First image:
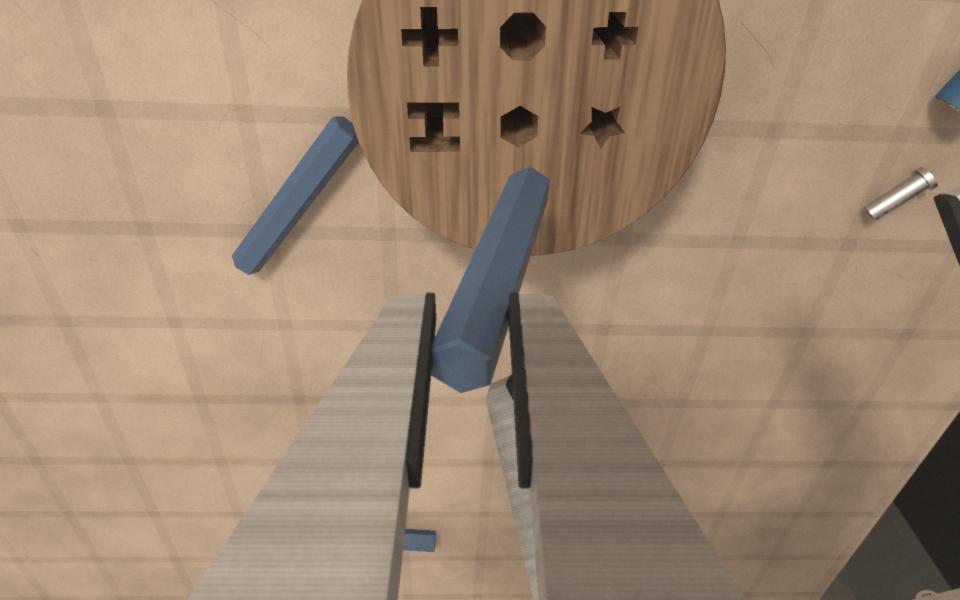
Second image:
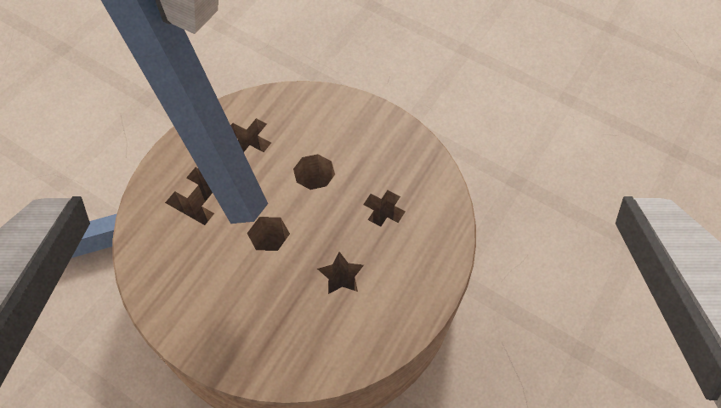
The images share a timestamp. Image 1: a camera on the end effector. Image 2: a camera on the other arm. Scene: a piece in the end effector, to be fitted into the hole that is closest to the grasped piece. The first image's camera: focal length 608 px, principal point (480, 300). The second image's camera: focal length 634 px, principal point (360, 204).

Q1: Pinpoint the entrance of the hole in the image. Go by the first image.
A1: (519, 126)

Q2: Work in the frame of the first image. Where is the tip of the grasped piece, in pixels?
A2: (529, 186)

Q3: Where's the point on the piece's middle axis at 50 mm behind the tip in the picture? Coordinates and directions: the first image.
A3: (483, 305)

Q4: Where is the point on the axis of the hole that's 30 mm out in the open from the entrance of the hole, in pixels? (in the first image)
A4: (529, 176)

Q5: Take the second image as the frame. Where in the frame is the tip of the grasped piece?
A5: (245, 207)

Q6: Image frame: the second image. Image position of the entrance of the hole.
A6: (268, 233)

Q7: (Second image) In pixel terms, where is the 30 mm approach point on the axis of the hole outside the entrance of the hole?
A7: (254, 173)

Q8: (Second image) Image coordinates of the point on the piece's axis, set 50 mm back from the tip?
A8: (149, 26)

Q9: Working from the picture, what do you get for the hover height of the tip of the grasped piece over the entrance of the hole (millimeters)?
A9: 23.8 mm

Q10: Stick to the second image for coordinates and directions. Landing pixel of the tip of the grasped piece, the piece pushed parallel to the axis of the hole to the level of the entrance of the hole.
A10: (258, 251)

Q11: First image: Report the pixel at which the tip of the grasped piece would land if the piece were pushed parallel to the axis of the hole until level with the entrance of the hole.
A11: (521, 147)

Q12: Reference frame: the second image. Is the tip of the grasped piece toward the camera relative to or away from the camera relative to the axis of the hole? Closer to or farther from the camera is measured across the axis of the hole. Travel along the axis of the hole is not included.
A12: Toward

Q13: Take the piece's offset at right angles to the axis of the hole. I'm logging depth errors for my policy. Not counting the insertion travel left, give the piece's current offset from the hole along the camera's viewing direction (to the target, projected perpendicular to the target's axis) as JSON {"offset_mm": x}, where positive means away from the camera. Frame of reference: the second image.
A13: {"offset_mm": -4.4}

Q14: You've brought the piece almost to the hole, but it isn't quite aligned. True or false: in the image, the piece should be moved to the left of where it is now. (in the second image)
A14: False

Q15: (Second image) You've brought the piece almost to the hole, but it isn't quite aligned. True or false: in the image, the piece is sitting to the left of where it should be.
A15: True

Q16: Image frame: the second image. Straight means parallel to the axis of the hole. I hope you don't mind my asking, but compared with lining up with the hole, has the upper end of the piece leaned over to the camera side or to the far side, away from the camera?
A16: Far side

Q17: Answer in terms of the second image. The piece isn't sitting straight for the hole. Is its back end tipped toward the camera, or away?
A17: Away

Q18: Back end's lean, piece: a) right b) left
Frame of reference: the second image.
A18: b
